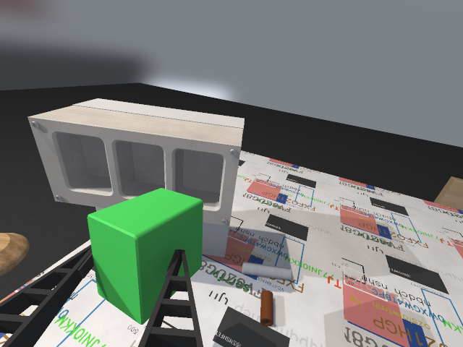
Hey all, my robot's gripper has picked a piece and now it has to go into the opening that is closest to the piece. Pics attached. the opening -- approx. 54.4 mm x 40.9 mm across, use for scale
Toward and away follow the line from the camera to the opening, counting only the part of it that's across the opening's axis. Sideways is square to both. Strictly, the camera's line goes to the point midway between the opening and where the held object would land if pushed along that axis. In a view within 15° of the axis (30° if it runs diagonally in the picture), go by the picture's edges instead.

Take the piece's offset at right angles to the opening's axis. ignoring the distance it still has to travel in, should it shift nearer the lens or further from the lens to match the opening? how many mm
nearer the lens, 6.1 mm
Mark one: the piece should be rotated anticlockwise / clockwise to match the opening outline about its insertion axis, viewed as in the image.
clockwise
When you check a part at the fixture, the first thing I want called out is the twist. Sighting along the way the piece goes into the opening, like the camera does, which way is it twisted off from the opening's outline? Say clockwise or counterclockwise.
counterclockwise
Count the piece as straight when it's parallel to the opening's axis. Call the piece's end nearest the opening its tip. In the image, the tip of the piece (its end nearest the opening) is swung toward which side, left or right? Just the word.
right
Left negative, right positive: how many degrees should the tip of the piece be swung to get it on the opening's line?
-27.3°
